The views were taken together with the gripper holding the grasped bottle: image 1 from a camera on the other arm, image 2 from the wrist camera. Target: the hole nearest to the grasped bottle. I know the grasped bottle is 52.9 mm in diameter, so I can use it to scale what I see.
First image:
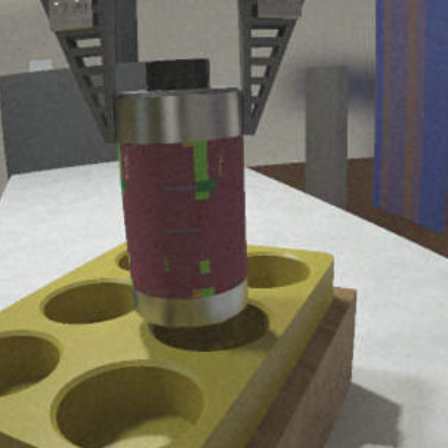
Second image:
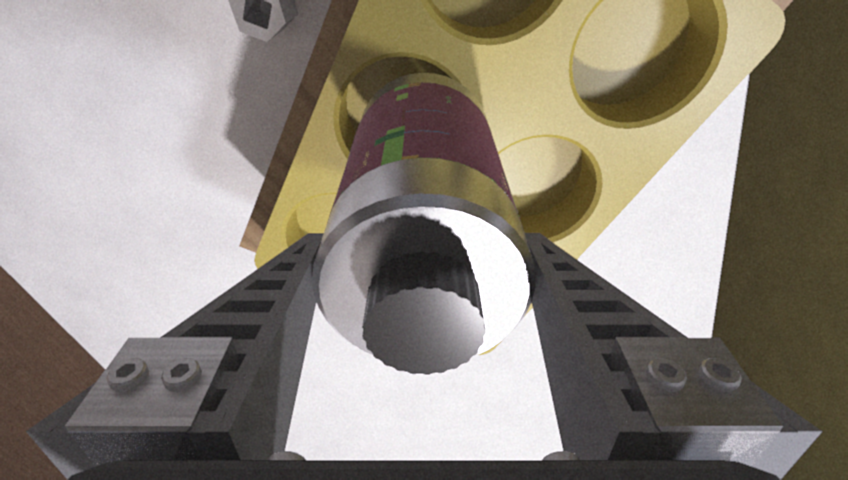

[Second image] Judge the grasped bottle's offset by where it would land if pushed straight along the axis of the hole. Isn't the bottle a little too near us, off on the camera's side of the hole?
No
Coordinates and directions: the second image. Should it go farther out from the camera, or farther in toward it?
Farther in toward the camera, 2 mm.
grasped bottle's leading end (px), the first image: (191, 304)
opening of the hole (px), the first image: (211, 319)
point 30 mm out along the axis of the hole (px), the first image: (207, 259)
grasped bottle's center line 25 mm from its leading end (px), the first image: (187, 253)
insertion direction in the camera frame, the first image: [0.02, 0.94, 0.35]
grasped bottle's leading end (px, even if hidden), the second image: (424, 137)
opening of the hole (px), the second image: (403, 125)
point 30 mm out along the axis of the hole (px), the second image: (400, 155)
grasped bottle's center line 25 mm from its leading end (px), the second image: (424, 164)
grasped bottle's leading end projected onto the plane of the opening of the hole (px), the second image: (424, 131)
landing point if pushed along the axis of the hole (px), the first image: (192, 318)
